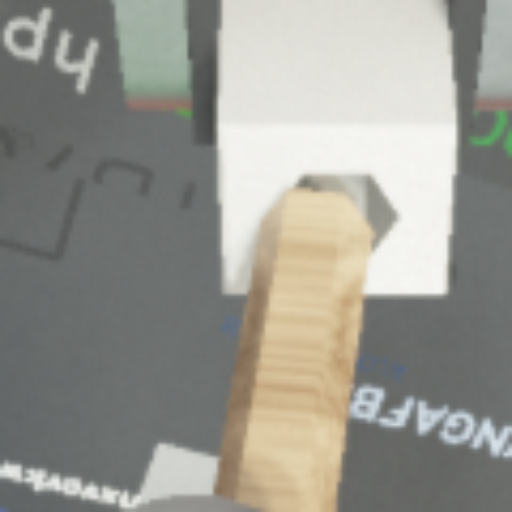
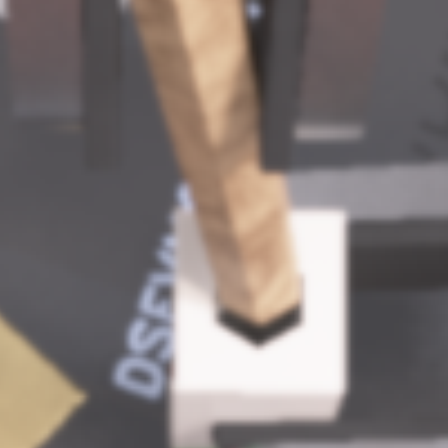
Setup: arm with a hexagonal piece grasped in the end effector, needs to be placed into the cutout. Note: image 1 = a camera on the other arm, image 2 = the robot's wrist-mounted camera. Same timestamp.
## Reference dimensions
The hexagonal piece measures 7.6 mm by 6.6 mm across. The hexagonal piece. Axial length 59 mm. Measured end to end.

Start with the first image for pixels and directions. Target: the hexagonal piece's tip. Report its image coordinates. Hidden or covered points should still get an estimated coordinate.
(317, 225)
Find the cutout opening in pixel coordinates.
(336, 217)
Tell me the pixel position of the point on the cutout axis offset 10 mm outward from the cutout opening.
(338, 319)
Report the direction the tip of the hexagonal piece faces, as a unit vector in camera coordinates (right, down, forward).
[0.11, -0.87, 0.48]
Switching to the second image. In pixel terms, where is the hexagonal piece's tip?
(260, 281)
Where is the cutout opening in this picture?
(259, 299)
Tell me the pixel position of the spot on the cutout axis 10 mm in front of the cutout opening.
(264, 264)
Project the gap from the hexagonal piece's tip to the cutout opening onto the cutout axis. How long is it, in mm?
1 mm
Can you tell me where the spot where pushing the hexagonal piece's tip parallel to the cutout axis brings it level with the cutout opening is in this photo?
(259, 284)
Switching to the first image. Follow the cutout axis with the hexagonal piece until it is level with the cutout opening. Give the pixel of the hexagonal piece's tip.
(316, 216)
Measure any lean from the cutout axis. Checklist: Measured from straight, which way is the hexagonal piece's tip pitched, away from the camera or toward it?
The tip is pitched 8° toward the camera.
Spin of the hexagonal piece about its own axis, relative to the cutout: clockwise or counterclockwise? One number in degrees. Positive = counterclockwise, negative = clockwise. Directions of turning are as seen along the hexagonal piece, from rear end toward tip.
0
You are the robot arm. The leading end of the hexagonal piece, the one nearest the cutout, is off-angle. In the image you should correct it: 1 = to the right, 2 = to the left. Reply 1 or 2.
2
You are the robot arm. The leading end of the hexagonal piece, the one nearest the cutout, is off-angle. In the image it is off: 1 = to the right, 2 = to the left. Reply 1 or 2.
1
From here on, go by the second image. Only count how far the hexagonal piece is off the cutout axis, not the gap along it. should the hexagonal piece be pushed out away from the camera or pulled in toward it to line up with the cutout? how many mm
pulled in toward the camera, 1 mm
